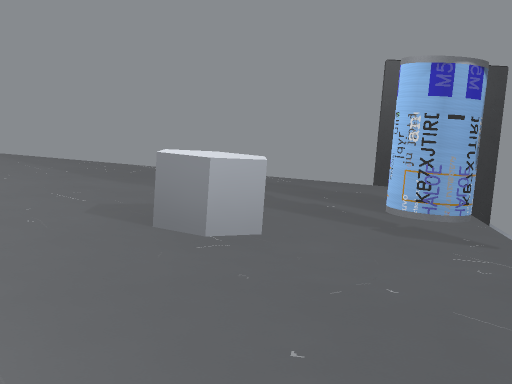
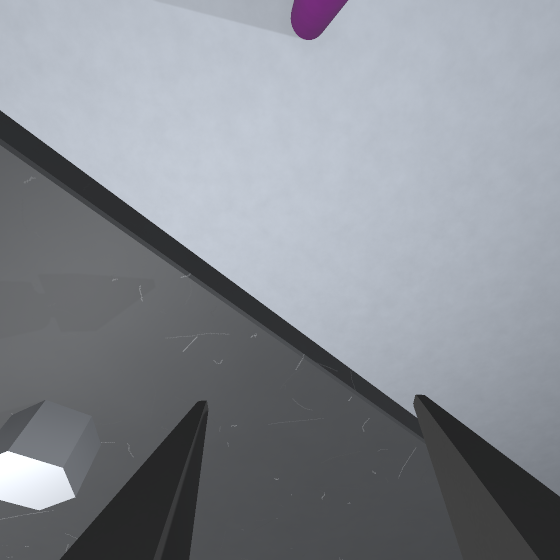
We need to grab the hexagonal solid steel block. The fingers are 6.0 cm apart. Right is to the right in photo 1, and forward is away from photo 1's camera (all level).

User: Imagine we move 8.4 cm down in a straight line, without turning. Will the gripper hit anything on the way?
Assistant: No
